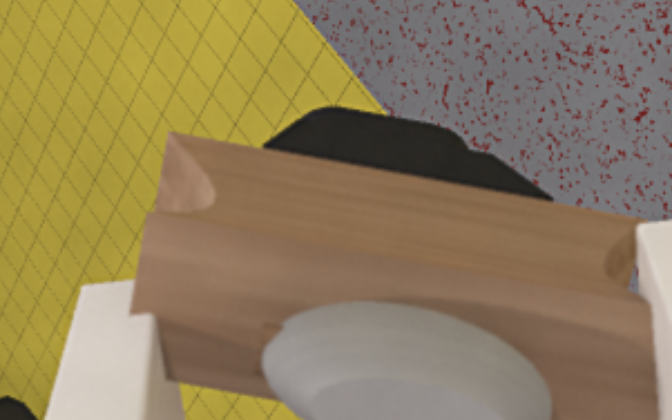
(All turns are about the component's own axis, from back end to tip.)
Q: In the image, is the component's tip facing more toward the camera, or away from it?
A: away
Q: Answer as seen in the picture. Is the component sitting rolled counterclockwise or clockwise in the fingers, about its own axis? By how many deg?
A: clockwise, 18.1°
